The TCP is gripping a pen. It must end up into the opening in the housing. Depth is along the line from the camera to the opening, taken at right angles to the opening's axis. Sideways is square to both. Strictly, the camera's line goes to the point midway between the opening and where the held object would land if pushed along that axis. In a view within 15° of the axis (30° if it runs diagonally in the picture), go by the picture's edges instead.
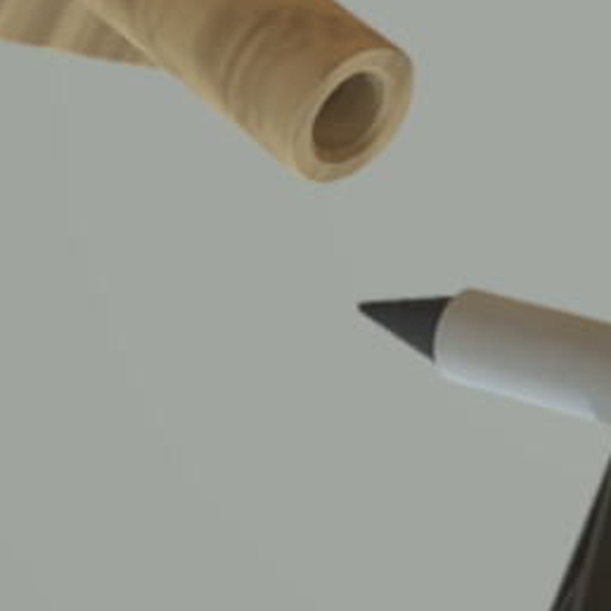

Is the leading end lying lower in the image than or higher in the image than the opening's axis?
Lower
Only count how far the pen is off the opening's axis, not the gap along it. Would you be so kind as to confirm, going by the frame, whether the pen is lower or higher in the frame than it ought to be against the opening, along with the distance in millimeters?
Lower, 14 mm
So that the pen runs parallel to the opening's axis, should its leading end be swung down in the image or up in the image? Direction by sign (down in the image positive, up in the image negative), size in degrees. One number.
-19.9
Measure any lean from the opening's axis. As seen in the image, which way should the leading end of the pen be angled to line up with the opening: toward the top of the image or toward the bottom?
top
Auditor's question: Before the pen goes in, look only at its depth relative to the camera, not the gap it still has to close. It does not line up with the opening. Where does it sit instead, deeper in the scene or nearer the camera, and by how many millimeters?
Nearer the camera, 8 mm
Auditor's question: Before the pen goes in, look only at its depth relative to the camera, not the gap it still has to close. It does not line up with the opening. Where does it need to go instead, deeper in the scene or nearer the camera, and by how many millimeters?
Deeper in the scene, 8 mm
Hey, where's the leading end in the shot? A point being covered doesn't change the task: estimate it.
(359, 306)
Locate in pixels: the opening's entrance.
(354, 116)
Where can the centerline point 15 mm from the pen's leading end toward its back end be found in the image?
(491, 341)
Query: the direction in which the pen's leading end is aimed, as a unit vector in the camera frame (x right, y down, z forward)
[-0.87, -0.16, 0.46]
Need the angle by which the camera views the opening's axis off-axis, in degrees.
54.7
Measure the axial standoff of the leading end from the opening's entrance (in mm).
20
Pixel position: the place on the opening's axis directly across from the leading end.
(487, 219)
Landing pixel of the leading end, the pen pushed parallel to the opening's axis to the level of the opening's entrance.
(226, 194)
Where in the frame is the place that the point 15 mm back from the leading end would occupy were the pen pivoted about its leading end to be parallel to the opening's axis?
(469, 397)
